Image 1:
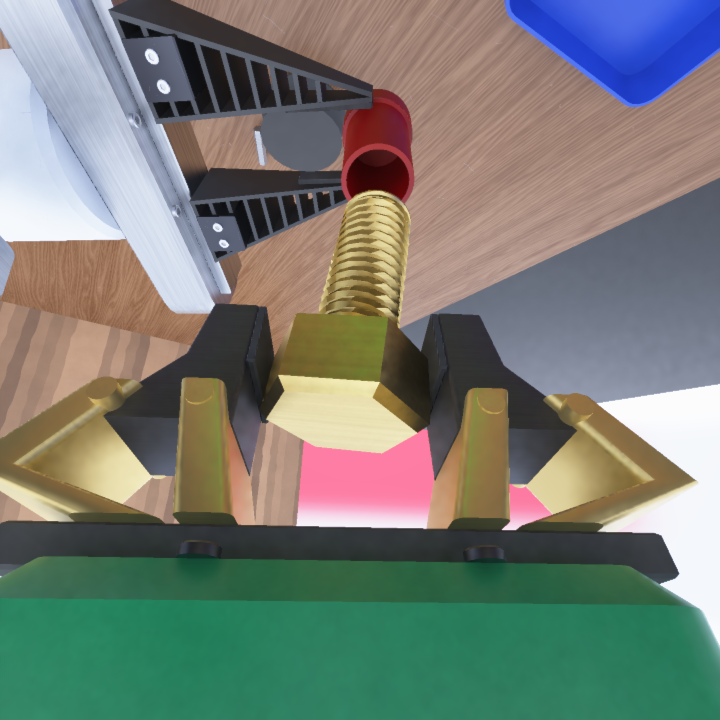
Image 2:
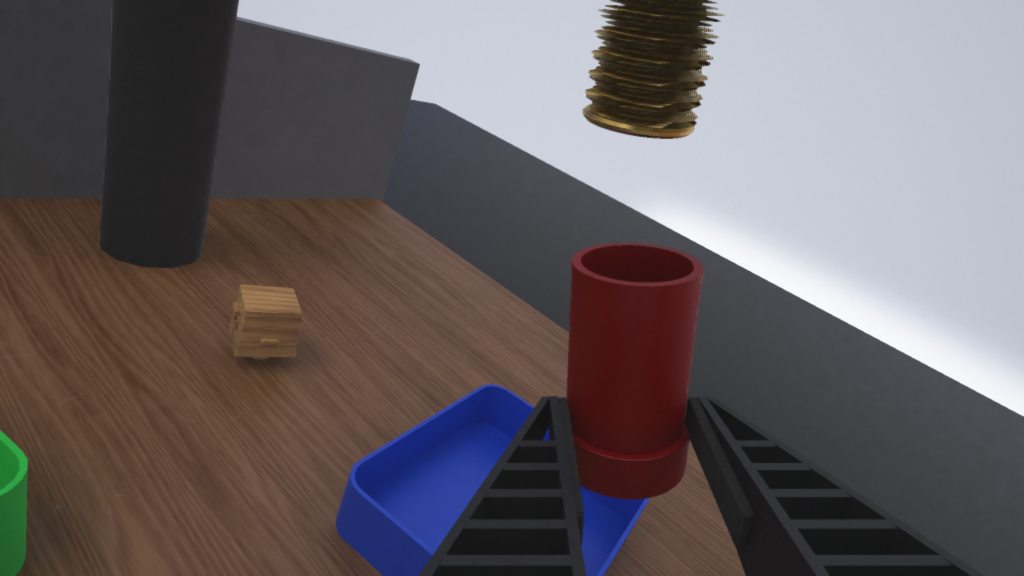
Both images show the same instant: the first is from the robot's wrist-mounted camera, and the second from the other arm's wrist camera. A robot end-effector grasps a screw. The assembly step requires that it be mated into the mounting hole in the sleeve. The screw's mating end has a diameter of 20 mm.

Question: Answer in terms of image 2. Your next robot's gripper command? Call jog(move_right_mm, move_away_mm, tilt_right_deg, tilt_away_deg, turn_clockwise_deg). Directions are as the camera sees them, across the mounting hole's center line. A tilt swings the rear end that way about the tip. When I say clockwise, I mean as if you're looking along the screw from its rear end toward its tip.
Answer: jog(1.8, 0.5, -8, 6, 0)

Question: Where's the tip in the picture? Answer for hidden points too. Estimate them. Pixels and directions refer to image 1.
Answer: (377, 218)

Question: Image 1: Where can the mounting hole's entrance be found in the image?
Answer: (377, 182)

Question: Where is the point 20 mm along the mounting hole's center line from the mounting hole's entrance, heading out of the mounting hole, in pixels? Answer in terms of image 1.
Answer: (377, 214)

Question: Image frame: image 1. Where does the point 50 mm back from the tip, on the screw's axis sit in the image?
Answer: (350, 364)

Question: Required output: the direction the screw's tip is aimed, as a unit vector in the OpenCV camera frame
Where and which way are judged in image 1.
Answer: [0.14, -0.84, 0.53]

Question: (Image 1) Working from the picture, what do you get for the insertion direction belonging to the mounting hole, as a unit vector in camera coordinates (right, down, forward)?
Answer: [0.02, -0.77, 0.63]

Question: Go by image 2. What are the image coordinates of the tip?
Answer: (637, 123)

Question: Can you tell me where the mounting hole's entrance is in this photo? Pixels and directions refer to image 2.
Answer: (636, 262)

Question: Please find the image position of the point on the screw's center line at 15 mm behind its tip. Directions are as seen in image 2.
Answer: (656, 30)

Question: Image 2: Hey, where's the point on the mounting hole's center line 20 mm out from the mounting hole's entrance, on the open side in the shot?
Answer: (645, 155)

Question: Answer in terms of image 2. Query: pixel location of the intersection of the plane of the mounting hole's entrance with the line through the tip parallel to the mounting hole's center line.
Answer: (626, 262)

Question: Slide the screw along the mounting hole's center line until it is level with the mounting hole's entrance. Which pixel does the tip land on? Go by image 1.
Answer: (377, 176)
